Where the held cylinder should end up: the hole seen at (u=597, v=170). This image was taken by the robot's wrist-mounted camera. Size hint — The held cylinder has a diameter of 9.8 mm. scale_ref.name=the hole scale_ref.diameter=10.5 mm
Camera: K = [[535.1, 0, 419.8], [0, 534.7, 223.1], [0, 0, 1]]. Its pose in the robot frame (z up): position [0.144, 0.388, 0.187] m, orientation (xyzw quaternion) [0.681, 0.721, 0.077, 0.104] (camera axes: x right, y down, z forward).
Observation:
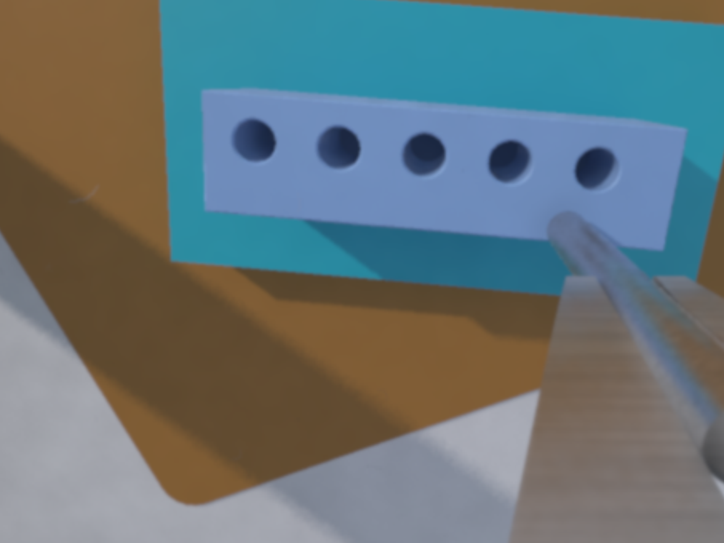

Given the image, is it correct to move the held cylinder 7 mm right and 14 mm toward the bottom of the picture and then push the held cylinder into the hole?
Not yet. That move goes the wrong way. Move the held cylinder 7 mm right and 14 mm toward the top of the picture. Then push it straight in.
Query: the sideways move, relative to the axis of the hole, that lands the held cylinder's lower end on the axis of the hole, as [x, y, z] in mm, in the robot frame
[-14.7, 6.2, 0.0]
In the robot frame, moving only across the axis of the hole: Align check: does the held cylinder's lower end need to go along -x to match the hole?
Yes
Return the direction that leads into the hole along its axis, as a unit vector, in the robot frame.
[0.00, 0.00, -1.00]
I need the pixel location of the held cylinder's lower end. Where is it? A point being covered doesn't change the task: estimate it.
[567, 230]
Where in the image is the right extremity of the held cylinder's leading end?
[587, 231]
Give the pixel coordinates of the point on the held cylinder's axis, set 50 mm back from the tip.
[640, 314]
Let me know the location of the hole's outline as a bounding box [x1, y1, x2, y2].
[575, 148, 619, 191]
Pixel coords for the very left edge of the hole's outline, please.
[575, 169]
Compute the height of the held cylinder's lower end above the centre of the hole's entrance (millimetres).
3 mm
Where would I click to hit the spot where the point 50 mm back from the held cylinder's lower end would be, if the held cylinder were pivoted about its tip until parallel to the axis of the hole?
[639, 318]
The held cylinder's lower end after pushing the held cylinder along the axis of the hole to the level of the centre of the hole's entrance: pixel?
[564, 227]
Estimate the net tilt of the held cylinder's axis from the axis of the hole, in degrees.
0.9 degrees
